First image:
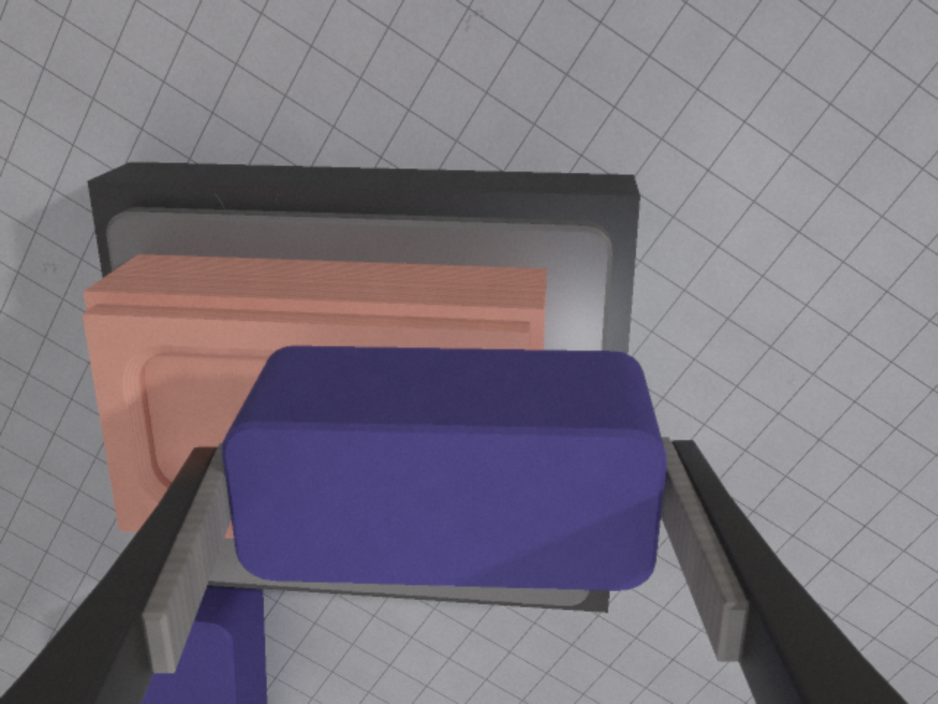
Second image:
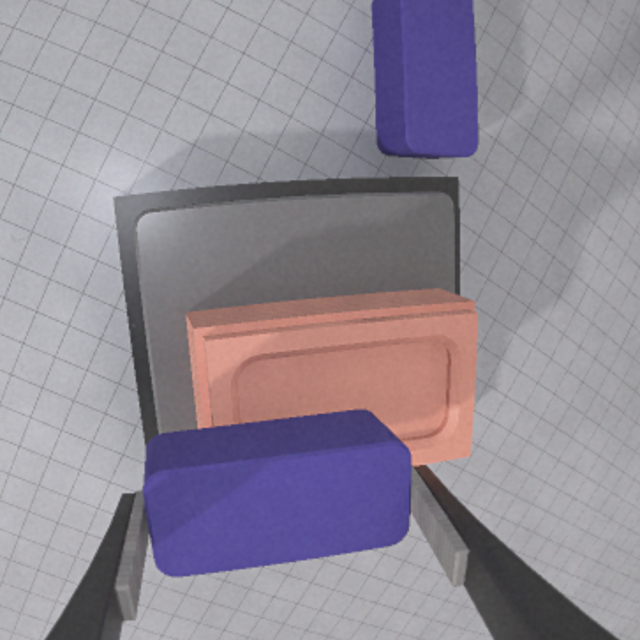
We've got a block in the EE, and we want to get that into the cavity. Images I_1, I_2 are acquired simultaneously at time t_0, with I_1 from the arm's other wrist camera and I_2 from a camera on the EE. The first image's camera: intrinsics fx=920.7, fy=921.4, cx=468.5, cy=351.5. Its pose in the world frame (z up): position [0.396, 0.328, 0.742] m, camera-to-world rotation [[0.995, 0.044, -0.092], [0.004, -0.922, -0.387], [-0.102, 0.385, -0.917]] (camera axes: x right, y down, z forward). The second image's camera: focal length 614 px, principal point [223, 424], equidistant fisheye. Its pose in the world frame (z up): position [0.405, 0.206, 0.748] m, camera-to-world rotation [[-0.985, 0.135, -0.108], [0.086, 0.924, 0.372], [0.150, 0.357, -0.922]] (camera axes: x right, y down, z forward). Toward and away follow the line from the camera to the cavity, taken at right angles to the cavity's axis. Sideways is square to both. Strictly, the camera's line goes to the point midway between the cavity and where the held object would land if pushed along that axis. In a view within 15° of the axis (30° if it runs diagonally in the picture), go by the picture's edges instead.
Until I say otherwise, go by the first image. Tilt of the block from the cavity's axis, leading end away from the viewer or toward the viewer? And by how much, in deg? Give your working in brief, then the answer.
If it were straight, the block would be seen about 28° from end-on
It's seen about 30° from end-on
Its tail end leans 30 - 28 = 2° away from the viewer, so its leading end points toward the viewer
=> 2° toward

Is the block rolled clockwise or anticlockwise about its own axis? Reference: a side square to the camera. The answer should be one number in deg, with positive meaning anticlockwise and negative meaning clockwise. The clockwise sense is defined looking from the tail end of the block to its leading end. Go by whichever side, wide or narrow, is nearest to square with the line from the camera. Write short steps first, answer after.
Across its leading end, its midline runs from [275, 417] to [635, 424]
Square to the camera, that would run from [274, 398] to [632, 442]
So it's rolled about 7° anticlockwise
=> 7

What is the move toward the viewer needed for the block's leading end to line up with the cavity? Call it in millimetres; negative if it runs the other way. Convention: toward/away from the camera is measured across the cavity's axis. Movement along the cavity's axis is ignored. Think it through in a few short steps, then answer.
The first image: leading end at [453, 420], cavity at [308, 439]
The second image: leading end at [266, 469], cavity at [353, 404]
Let g be the gap along the axis, d the offset away from the first image's camera, and s the offset to the right in the first image
s ≈ 19.2 mm
In the first image it looks -12.0 mm out along the axis: 0.53 g + 0.84 d - 0.1 s = -12.0
In the second image it looks -4.0 mm out along the axis: 0.47 g - 0.39 d - 0.79 s = -4.0
Solving: g = 9.1 mm, d = -17.7 mm
=> -17.7

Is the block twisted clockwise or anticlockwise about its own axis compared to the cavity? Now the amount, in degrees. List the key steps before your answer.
Across its leading end, its midline runs from [275, 417] to [635, 424]
Matched to the cavity, that would run from [275, 416] to [634, 425]
So it's rolled about 0°
=> 0°
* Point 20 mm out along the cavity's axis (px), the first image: [271, 506]
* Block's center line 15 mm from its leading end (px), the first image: [446, 478]
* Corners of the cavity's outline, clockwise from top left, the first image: [129, 355], [483, 371], [482, 520], [151, 500]
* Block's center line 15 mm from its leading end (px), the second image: [277, 497]
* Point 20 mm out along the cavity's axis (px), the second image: [385, 434]
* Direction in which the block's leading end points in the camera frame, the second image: [-0.09, -0.32, 0.94]
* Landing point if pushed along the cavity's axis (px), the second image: [258, 453]
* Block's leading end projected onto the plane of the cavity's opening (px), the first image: [460, 393]

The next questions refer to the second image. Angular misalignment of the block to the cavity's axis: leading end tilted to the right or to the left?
Right

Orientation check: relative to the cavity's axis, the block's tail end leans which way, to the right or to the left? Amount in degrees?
3° left

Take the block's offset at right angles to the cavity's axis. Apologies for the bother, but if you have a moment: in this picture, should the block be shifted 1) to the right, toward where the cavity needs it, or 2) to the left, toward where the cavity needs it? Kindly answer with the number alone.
1
